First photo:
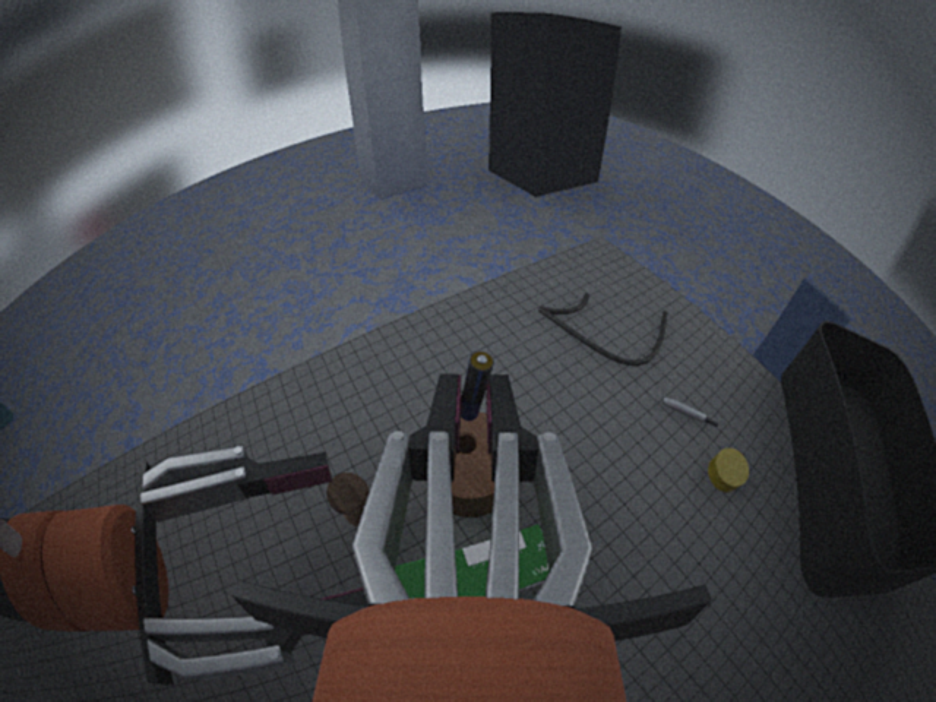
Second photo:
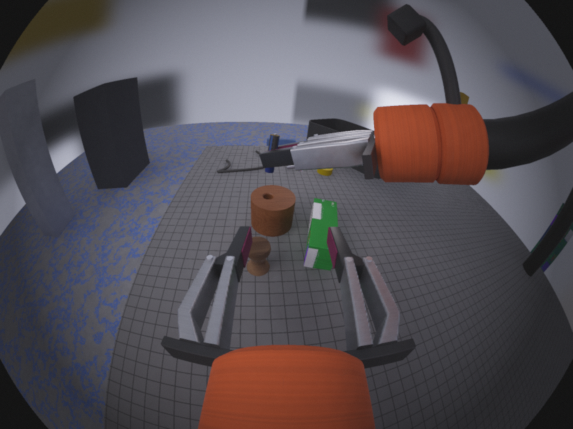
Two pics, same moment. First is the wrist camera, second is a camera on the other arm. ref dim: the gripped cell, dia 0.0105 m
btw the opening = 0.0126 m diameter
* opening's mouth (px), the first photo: (466, 443)
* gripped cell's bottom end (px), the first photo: (468, 412)
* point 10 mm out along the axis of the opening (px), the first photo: (465, 435)
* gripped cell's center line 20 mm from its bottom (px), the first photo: (473, 391)
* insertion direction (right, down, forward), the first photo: [0.01, 0.65, 0.76]
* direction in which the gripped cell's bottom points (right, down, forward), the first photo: [-0.13, 0.62, 0.77]
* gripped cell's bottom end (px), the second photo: (269, 171)
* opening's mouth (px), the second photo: (268, 196)
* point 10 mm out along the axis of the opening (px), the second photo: (268, 189)
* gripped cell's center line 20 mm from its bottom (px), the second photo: (271, 155)
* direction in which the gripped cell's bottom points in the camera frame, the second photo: [-0.17, 0.83, 0.54]
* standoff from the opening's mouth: 33 mm
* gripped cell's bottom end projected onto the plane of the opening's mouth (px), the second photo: (268, 195)
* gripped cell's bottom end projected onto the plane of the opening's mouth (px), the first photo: (468, 441)
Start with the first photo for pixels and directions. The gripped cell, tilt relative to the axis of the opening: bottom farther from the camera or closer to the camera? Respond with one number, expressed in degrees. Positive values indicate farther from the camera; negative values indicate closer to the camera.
2
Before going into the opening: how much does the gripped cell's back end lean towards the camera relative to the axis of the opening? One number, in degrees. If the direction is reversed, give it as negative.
2
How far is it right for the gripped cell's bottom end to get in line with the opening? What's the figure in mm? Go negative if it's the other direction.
-2
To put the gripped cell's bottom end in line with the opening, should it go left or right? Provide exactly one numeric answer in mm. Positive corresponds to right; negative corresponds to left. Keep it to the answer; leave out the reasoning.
-2
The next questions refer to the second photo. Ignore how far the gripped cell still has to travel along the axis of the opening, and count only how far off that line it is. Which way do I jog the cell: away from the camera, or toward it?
toward
